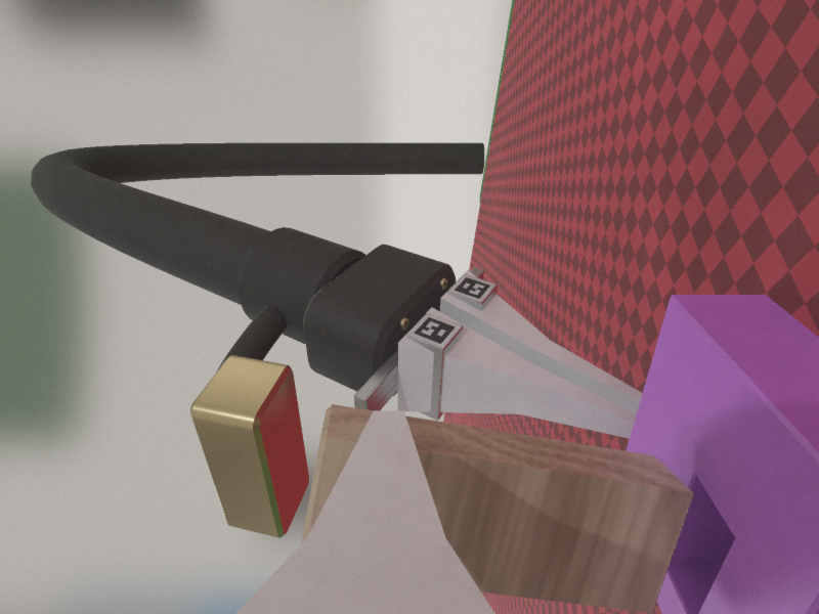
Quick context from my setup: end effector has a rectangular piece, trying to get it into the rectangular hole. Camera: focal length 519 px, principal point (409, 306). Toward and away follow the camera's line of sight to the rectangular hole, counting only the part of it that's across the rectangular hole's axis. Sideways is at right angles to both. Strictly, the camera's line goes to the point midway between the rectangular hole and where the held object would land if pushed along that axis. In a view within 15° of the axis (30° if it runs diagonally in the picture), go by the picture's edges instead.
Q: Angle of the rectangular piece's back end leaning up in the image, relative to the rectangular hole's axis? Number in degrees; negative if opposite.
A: 7

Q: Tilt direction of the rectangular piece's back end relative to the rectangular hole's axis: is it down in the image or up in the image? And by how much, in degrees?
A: up, 7°

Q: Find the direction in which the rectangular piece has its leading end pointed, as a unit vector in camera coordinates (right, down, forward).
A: [0.98, 0.18, 0.11]

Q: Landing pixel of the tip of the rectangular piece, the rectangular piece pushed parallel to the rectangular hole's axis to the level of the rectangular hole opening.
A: (689, 531)

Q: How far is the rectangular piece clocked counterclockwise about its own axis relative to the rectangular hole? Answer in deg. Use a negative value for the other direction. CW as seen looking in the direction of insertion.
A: 17

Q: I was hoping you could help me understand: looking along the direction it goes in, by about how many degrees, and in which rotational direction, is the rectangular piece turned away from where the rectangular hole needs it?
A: 17° counterclockwise

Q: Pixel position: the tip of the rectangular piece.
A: (657, 531)

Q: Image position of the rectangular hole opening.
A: (693, 549)

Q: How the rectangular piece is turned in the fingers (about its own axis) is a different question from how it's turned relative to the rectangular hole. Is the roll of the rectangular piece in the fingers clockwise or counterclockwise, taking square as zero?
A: counterclockwise

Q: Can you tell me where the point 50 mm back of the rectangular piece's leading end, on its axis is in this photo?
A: (464, 504)

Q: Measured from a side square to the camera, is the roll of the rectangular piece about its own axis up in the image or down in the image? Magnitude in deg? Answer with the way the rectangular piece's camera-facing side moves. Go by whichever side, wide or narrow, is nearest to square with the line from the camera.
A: down, 32°

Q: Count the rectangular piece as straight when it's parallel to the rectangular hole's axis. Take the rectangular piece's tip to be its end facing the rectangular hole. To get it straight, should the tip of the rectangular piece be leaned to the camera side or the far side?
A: Lean it 10° to the camera side.

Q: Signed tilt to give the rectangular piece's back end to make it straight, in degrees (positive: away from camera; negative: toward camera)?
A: +10°

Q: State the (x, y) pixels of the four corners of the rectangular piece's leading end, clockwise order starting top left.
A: (659, 462), (693, 495), (655, 605), (625, 562)

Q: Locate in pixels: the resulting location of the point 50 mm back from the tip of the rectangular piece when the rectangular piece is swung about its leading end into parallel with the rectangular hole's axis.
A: (457, 531)

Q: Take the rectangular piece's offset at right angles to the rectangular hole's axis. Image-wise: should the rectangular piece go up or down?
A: Down

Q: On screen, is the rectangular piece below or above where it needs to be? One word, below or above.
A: above

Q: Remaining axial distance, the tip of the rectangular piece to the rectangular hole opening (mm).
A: 8.1 mm
